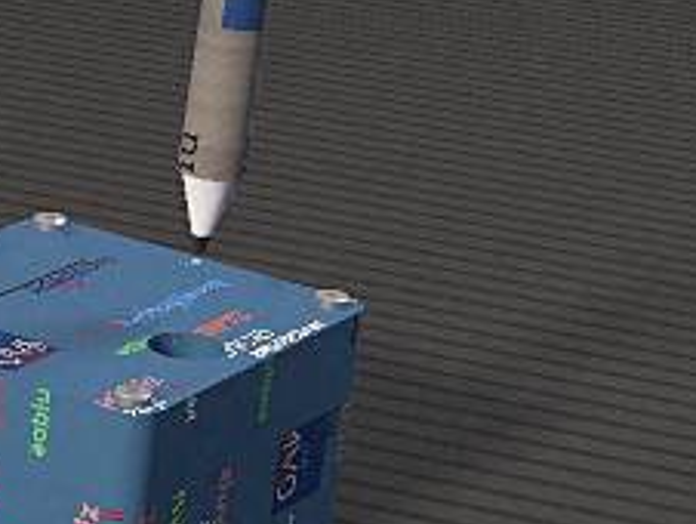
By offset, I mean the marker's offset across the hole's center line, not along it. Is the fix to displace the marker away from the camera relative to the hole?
No
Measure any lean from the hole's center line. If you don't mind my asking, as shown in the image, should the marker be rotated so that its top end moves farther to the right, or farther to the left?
Its top end should move 2° farther to the left.
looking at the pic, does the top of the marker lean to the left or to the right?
right
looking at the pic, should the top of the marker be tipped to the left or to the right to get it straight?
left
